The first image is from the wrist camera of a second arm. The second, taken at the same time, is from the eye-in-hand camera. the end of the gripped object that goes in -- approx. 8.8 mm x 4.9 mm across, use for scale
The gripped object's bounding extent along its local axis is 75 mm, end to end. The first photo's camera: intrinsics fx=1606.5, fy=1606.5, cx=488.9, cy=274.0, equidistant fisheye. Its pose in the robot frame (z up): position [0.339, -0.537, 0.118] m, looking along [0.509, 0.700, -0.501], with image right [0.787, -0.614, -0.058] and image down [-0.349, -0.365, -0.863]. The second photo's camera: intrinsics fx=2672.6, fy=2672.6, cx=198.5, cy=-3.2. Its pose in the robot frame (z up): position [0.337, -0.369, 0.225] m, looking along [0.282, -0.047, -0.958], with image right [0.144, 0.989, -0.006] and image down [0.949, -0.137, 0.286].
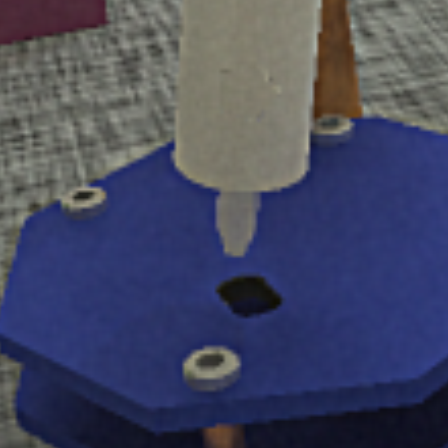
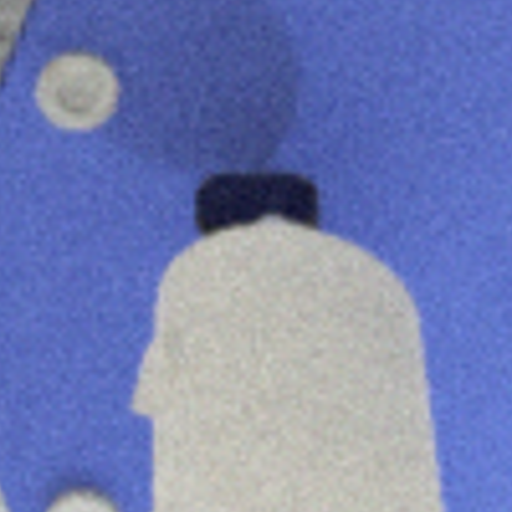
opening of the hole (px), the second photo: x=257, y=209
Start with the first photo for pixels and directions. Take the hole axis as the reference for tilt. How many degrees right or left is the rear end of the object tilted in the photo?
11° right.
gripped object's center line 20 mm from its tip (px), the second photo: x=292, y=381
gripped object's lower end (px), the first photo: x=235, y=248
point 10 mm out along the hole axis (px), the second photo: x=259, y=254
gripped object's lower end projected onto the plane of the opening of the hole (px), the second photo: x=282, y=208
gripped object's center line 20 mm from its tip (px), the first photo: x=244, y=98
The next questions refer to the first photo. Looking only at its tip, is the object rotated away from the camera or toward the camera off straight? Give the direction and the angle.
Toward the camera, 4°
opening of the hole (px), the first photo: x=248, y=295
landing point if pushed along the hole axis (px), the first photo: x=241, y=288
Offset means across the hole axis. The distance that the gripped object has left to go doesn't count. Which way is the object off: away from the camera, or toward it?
away
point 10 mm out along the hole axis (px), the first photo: x=238, y=226
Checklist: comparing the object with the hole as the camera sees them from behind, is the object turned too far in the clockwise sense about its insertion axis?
Yes
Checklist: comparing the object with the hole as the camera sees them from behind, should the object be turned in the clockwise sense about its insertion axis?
No
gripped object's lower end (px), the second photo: x=284, y=234
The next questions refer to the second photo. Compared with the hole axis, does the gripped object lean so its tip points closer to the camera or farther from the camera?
closer
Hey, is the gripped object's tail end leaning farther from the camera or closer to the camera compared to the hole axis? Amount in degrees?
12 degrees farther
